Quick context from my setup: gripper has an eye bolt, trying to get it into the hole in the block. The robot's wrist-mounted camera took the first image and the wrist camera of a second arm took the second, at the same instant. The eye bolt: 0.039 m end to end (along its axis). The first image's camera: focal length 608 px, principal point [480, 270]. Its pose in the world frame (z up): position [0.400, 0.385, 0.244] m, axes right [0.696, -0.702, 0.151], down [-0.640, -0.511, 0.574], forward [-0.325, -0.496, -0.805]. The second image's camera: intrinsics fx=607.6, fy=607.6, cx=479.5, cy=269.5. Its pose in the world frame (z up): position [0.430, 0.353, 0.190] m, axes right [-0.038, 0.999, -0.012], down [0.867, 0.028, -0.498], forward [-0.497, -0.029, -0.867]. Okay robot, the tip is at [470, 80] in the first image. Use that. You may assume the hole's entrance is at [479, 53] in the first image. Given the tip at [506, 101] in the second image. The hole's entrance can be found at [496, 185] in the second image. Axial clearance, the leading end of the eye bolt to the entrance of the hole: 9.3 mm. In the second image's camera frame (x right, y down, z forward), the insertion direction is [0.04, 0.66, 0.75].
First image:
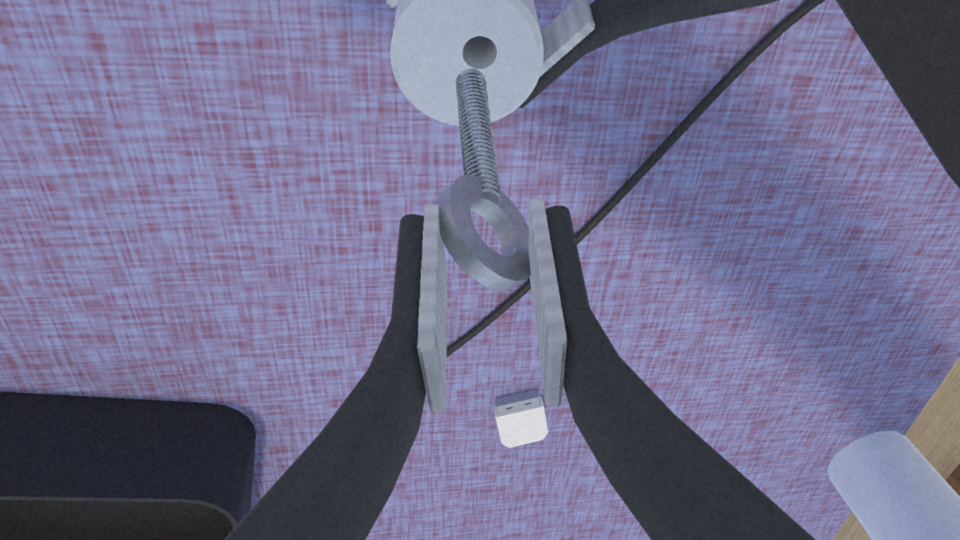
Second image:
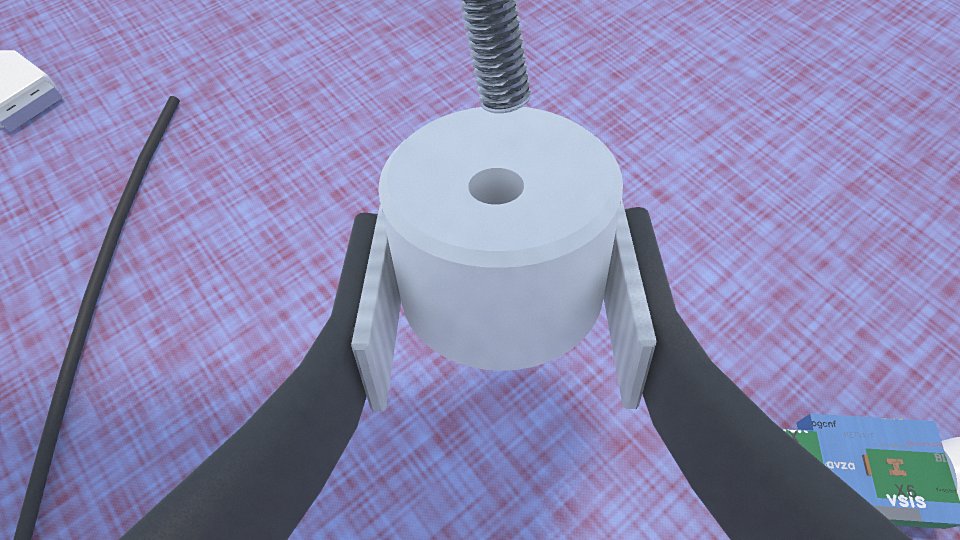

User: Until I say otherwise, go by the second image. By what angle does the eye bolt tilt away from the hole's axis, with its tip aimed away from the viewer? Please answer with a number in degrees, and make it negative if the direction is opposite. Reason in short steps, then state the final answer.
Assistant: If it were straight, the eye bolt would be seen about 57° from end-on
It's seen about 63° from end-on
Its back end leans 63 - 57 = 6° away from the viewer, so its tip points toward the viewer
Answer: -6
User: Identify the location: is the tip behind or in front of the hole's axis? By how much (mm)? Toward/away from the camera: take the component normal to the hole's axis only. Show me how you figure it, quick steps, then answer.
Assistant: The second image: tip at [506, 101], hole at [496, 185]
The first image: tip at [470, 80], hole at [479, 53]
Let g be the gap along the axis, d the offset away from the second image's camera, and s the offset to the right in the second image
s ≈ 1.1 mm
In the second image it looks 8.0 mm out along the axis: 0.76 g + 0.65 d - 0.01 s = 8.0
In the first image it looks -1.8 mm across the axis (right is positive): -0.74 d - 0.67 s = -1.8
Solving: g = 9.3 mm, d = 1.4 mm
Answer: behind, 1.4 mm
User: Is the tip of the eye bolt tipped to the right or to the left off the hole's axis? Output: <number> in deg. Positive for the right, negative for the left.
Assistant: 9
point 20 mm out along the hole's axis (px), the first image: [483, 114]
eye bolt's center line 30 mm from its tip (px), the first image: [486, 225]
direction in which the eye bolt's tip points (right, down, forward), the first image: [-0.08, -0.82, 0.57]
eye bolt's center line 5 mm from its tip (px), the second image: [497, 51]
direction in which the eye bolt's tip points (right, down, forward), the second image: [0.19, 0.72, 0.67]
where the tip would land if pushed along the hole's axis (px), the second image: [506, 177]
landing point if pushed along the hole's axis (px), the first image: [469, 54]
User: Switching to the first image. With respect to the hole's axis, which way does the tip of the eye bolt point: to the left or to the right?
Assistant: left
